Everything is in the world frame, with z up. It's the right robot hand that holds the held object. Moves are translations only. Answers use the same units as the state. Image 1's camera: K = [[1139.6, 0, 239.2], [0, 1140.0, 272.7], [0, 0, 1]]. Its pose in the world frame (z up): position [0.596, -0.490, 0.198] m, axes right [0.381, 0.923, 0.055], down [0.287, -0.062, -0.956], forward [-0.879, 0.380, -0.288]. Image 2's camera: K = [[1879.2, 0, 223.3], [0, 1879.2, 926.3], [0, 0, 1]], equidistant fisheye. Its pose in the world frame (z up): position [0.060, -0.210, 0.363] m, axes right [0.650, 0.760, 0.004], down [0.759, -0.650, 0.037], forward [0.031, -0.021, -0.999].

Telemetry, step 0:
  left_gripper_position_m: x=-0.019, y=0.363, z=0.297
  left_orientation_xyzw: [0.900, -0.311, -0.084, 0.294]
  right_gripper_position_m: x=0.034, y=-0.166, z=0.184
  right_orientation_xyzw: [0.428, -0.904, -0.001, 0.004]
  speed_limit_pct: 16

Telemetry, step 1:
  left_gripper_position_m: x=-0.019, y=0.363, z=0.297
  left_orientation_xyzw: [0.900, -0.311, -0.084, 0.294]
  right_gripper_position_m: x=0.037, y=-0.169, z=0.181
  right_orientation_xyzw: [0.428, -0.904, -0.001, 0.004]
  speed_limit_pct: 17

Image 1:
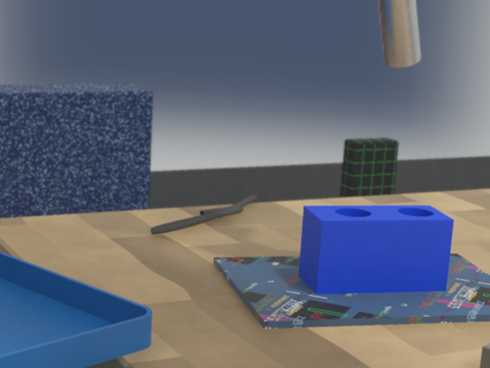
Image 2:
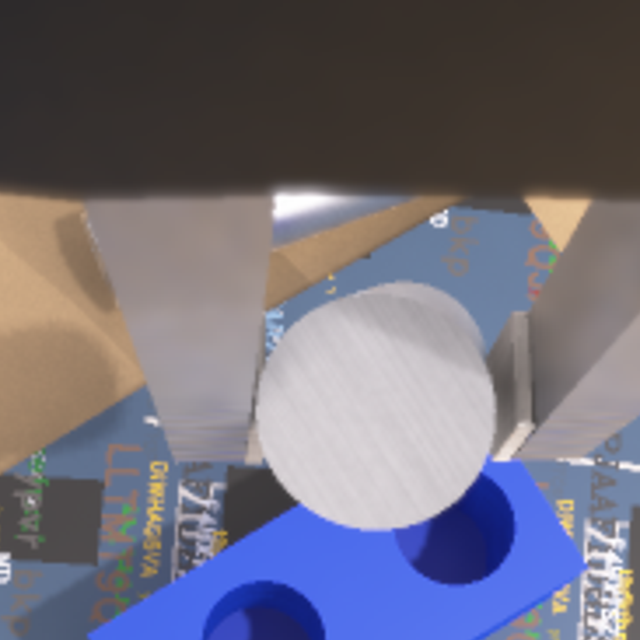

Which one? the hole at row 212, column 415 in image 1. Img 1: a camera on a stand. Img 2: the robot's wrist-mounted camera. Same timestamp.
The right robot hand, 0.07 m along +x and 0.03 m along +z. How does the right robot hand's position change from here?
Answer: x=0.070, y=0.000, z=0.030
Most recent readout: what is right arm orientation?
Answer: [0.428, -0.904, -0.001, 0.004]
